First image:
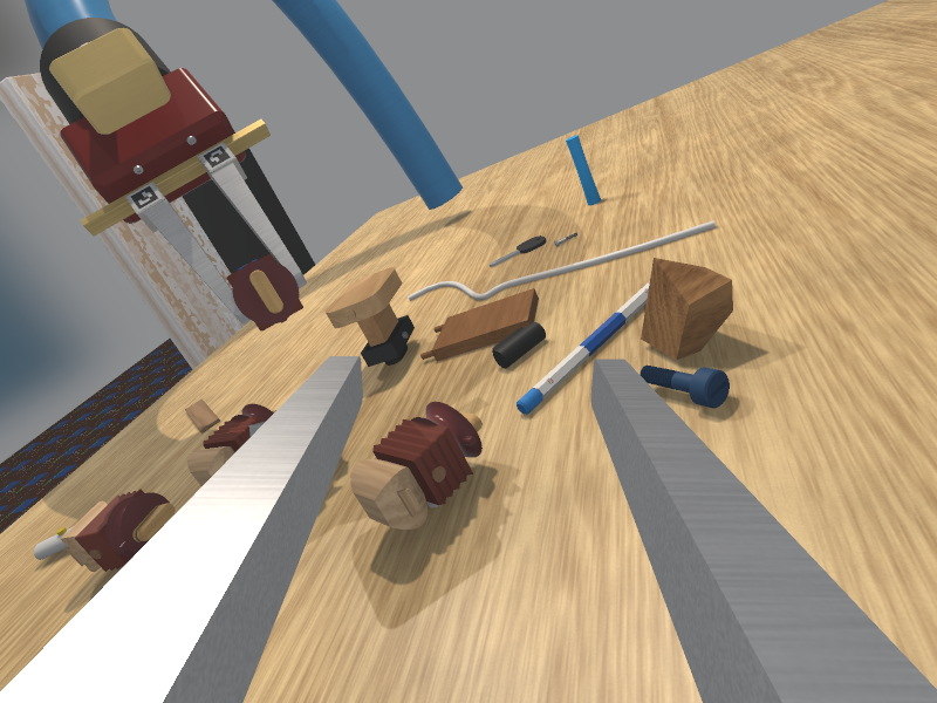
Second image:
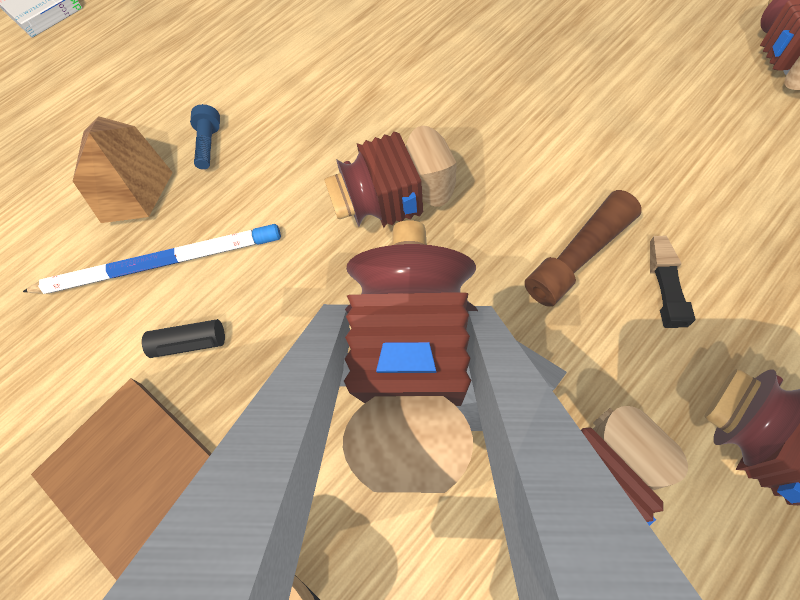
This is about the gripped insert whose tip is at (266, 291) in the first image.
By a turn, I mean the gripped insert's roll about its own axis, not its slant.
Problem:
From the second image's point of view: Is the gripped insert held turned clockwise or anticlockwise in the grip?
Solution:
Anticlockwise
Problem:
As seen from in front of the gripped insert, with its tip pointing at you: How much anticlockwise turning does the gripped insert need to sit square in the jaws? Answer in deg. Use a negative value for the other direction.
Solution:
3.9
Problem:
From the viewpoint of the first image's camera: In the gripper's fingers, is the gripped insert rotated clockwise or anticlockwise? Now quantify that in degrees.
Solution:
Clockwise, 3.9°
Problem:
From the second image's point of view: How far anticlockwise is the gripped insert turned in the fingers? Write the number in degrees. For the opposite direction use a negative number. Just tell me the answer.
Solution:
3.9
